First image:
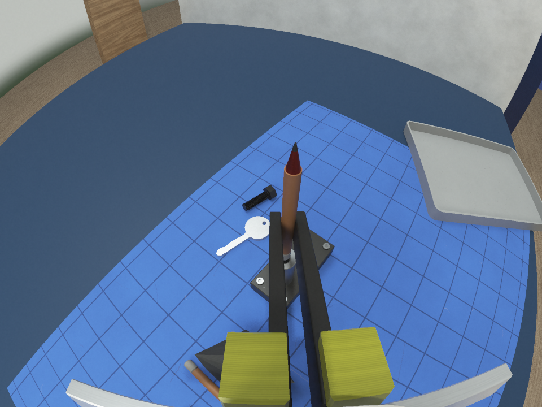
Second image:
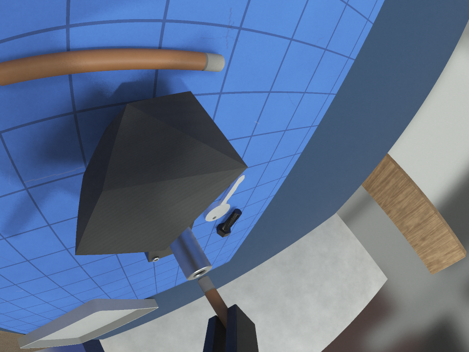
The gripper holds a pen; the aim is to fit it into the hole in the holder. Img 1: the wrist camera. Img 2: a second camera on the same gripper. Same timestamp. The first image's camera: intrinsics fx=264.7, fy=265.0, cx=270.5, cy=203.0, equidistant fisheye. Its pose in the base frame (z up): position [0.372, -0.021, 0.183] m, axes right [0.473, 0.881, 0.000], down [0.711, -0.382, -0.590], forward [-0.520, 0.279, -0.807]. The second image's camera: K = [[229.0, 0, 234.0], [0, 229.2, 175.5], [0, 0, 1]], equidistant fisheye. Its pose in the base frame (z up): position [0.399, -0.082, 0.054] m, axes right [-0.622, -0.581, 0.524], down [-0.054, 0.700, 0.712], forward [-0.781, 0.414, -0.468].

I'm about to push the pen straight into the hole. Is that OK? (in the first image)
Yes. It's lined up and straight, so guide it straight in.
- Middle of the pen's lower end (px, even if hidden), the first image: (284, 255)
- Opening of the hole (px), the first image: (284, 257)
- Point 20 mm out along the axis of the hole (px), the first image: (285, 243)
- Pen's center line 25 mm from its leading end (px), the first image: (286, 237)
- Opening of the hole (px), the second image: (199, 273)
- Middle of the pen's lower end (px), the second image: (201, 277)
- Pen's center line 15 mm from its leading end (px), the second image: (215, 299)
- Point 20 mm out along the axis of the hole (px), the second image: (217, 303)
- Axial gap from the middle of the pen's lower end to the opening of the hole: 3 mm
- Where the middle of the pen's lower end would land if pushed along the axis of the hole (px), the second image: (199, 273)
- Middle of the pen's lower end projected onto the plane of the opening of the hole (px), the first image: (284, 257)
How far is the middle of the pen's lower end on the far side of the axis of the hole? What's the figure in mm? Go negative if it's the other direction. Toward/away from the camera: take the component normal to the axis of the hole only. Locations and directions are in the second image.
0
